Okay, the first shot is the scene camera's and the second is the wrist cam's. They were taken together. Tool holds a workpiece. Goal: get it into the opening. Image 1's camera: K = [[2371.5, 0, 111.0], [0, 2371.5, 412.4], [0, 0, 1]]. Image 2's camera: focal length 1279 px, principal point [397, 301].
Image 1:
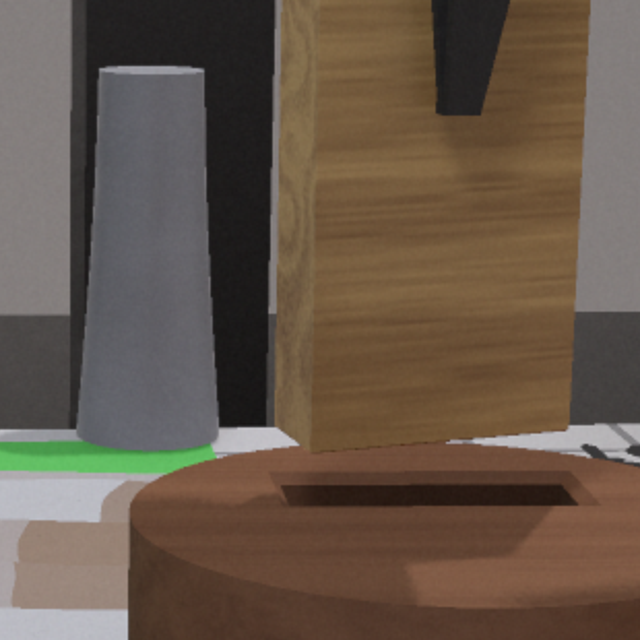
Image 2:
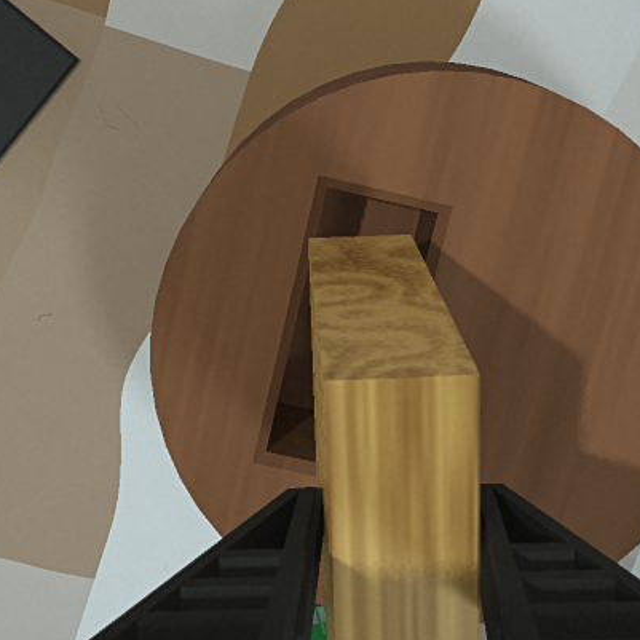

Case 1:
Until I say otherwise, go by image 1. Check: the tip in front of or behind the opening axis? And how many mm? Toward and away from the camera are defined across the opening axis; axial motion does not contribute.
in front, 3.1 mm

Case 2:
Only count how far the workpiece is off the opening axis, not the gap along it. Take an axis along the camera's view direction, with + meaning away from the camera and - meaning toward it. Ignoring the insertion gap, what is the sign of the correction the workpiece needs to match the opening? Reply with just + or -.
+

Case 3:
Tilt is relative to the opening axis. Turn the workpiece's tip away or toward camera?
toward

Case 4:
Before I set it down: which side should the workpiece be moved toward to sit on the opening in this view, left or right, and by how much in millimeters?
Right, 2.0 millimeters

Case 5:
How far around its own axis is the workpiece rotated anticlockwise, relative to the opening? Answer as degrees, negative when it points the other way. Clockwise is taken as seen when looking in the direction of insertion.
15

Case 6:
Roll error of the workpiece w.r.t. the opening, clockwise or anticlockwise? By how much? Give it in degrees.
anticlockwise, 15°

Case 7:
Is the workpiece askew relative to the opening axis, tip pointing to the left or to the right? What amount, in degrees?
0°
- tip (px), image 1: [421, 429]
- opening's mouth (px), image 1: [430, 488]
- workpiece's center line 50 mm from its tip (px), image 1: [430, 144]
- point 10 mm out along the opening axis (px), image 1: [432, 433]
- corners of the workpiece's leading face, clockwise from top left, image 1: [274, 427], [523, 406], [568, 431], [310, 454]
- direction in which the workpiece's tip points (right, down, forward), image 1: [0.00, 0.96, 0.27]
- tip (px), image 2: [363, 371]
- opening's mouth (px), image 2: [350, 337]
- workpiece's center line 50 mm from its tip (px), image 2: [386, 482]
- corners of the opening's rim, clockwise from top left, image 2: [327, 188], [439, 214], [372, 478], [265, 455]
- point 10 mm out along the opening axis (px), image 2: [351, 352]
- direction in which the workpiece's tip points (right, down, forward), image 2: [-0.09, -0.25, 0.96]
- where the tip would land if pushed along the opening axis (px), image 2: [361, 353]
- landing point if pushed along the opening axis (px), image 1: [418, 492]

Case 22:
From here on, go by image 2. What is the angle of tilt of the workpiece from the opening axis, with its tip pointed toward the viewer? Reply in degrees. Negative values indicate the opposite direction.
1
